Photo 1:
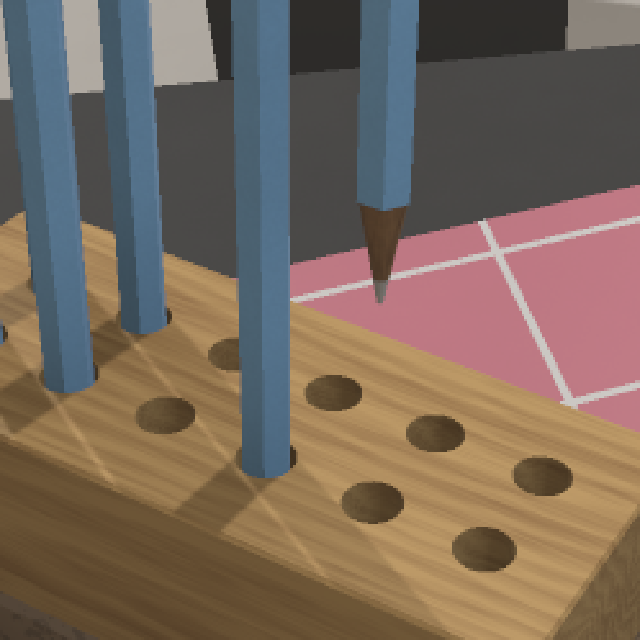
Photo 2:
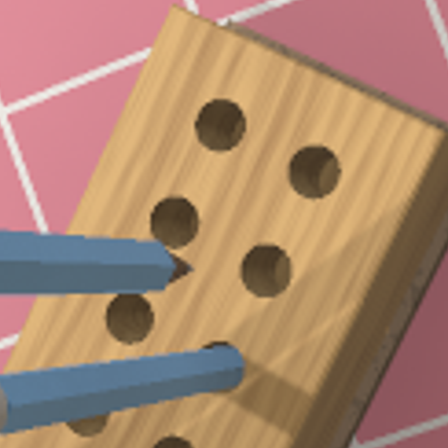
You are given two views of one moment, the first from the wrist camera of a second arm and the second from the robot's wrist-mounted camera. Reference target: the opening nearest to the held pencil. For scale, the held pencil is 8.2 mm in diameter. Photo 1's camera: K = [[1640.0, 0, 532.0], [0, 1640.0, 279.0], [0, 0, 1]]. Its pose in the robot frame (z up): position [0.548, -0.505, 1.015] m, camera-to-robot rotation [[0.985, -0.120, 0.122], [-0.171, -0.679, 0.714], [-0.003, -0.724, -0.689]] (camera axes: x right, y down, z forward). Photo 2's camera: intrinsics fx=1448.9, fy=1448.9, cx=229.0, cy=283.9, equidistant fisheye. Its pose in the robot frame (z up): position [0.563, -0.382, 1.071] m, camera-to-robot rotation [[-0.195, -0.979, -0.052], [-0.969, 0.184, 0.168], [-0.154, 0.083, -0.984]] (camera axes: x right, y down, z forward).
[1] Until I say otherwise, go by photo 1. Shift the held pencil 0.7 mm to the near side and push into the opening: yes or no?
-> Yes. It's already straight, so go ahead.
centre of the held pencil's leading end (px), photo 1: (379, 302)
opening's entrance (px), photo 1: (372, 502)
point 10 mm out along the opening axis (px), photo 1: (374, 451)
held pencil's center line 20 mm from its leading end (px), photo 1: (384, 179)
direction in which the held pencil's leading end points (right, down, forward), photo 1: [-0.08, 0.83, 0.56]
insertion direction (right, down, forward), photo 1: [-0.08, 0.83, 0.56]
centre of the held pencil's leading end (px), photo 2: (191, 268)
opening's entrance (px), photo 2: (266, 270)
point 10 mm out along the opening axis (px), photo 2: (248, 270)
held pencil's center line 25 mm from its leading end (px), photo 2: (128, 267)
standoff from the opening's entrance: 36.7 mm
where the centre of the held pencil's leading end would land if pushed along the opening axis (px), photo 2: (262, 270)
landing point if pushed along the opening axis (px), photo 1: (372, 499)
